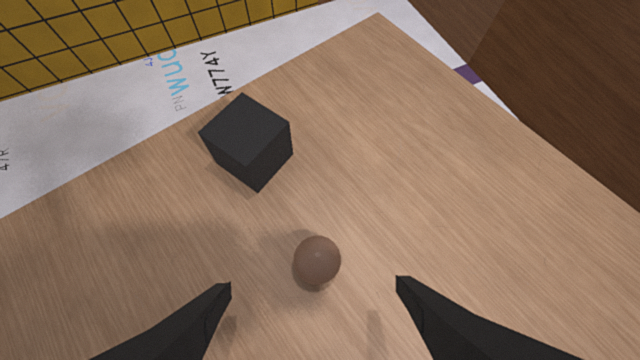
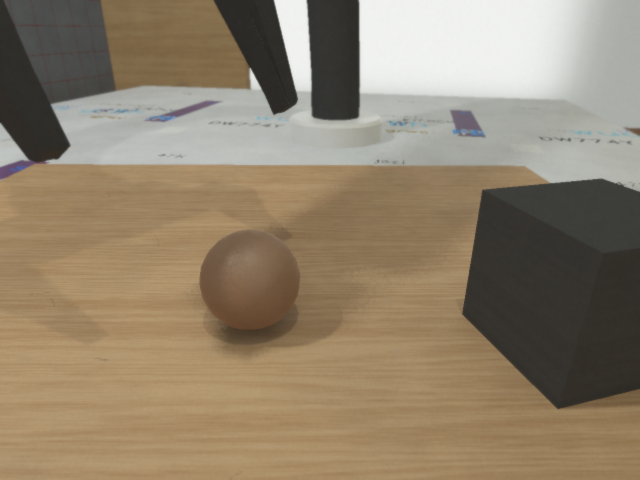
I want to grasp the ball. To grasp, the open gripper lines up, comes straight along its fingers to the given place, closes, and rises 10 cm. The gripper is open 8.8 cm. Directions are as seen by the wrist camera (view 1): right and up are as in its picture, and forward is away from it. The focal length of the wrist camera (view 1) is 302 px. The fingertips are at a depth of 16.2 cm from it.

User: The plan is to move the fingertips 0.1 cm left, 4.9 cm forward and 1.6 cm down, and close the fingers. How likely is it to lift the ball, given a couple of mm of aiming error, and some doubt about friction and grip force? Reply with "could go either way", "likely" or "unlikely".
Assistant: unlikely

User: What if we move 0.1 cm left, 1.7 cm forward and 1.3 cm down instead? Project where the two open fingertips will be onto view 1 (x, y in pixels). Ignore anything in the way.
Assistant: (238, 301) and (387, 294)

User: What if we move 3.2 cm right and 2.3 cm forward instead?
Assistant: (294, 276) and (437, 270)

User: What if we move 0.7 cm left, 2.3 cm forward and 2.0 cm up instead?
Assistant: (231, 243) and (375, 238)

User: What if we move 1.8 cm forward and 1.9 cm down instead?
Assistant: (240, 310) and (387, 304)

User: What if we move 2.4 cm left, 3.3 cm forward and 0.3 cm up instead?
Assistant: (210, 266) and (346, 261)

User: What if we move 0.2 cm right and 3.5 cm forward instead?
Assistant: (250, 270) and (384, 265)

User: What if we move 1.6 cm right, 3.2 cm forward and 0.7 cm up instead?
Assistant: (271, 260) and (407, 255)

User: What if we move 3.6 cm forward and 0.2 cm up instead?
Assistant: (247, 266) and (381, 261)
